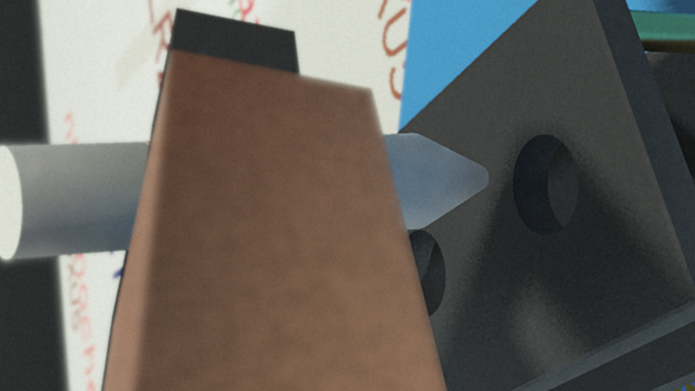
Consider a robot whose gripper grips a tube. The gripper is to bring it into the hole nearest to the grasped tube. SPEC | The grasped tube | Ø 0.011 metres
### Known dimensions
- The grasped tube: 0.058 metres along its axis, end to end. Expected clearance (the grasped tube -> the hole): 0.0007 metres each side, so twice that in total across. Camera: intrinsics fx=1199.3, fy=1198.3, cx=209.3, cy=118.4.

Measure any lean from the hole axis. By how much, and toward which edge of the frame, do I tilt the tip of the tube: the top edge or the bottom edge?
2° toward the bottom edge
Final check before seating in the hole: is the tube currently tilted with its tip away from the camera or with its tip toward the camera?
It is tilted with its tip 5° away from the camera.
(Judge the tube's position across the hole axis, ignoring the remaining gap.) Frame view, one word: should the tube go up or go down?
down
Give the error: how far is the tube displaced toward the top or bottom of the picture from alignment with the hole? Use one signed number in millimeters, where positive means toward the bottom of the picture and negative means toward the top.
-1 mm
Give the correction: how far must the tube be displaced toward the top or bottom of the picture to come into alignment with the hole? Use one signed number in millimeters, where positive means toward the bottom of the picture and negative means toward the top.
+1 mm
